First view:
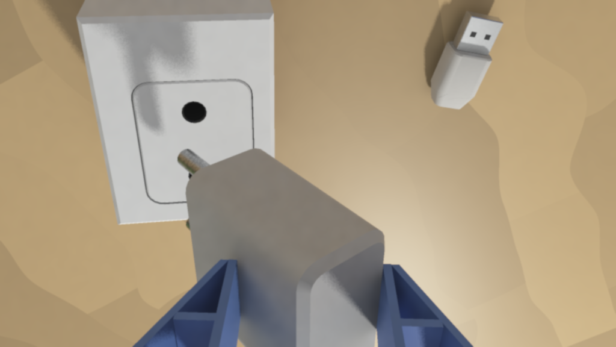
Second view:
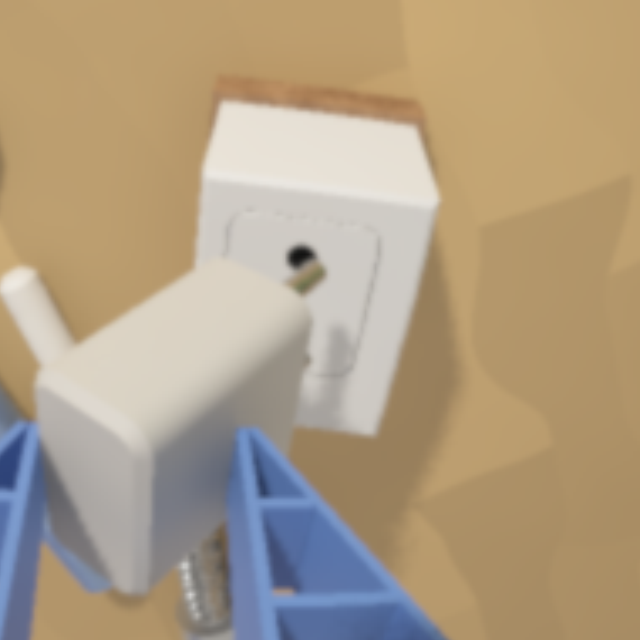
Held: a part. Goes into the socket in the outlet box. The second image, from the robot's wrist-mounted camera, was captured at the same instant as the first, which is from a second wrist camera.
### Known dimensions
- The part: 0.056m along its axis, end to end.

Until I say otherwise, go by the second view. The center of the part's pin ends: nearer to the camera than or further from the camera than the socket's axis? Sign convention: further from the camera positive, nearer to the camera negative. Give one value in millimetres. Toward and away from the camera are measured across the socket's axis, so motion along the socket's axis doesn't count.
-4.9

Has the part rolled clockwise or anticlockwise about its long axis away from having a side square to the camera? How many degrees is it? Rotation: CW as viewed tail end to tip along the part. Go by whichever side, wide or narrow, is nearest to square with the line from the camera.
32 degrees anticlockwise

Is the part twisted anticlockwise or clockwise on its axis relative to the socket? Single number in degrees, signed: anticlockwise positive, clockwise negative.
1

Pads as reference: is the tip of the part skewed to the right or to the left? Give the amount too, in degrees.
41 degrees right

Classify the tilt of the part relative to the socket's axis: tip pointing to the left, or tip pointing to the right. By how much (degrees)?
31 degrees right

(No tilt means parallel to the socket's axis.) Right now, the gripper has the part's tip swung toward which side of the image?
Right
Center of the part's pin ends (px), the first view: (188, 189)
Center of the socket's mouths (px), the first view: (197, 145)
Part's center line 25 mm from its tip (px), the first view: (247, 241)
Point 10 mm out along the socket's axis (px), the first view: (196, 166)
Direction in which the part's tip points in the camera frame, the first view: [-0.64, -0.43, 0.64]
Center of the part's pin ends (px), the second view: (310, 315)
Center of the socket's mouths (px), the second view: (294, 300)
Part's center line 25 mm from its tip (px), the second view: (226, 385)
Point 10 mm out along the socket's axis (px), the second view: (293, 330)
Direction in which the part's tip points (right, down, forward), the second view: [0.67, -0.43, 0.60]
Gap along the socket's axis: 12.1 mm
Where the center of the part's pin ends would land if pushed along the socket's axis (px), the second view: (310, 279)
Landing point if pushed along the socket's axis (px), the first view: (189, 162)

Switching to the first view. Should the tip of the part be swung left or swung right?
It should be swung right.

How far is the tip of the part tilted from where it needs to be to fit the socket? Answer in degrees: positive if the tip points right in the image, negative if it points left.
-31°
